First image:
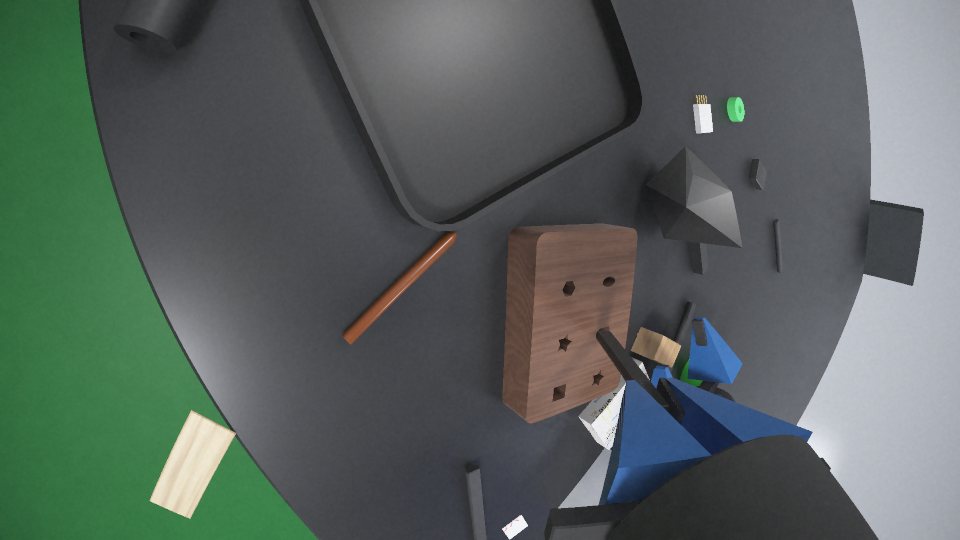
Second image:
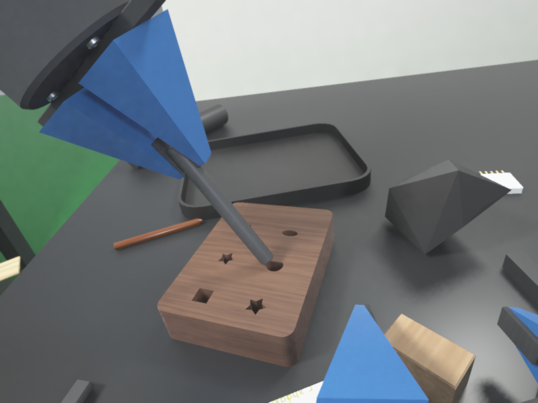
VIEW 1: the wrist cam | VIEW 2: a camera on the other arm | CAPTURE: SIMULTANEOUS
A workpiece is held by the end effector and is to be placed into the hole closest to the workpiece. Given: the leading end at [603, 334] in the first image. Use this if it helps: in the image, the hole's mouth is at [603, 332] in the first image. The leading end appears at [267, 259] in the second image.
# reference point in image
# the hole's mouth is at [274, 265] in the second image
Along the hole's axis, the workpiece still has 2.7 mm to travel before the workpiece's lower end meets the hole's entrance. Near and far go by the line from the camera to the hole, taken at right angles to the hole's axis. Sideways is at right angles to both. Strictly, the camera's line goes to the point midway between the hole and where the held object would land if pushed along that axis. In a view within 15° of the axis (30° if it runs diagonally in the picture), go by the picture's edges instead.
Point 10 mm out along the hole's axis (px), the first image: [618, 338]
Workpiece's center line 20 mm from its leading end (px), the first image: [615, 351]
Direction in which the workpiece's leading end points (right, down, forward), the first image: [0.01, -0.22, 0.97]
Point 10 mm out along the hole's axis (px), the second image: [272, 249]
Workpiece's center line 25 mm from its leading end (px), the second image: [236, 221]
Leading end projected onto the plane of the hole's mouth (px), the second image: [268, 263]
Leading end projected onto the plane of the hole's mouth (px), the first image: [599, 332]

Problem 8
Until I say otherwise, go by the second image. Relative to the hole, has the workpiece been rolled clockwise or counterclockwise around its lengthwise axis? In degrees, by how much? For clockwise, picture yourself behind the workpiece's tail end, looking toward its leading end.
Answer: 0°

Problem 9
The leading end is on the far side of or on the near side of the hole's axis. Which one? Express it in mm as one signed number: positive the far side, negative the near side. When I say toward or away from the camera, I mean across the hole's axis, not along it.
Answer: 1.9

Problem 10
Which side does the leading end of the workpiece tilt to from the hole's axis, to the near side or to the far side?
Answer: Near side

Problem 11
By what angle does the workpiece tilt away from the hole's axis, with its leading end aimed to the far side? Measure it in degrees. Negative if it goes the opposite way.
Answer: -14

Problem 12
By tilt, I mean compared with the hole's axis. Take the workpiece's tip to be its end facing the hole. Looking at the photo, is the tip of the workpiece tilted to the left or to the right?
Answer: To the right.

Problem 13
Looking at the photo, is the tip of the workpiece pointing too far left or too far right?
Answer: It's pointing too far right.

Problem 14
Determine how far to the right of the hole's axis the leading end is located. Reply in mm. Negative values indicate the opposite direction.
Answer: -3.0

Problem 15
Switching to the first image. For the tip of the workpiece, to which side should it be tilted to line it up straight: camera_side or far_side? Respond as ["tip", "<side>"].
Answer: ["tip", "camera_side"]

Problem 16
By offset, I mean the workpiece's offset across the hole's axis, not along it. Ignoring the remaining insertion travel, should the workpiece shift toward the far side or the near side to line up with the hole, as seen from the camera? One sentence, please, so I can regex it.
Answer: It should shift toward the far side.

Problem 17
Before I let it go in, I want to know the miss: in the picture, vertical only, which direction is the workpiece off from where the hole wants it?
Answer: Down
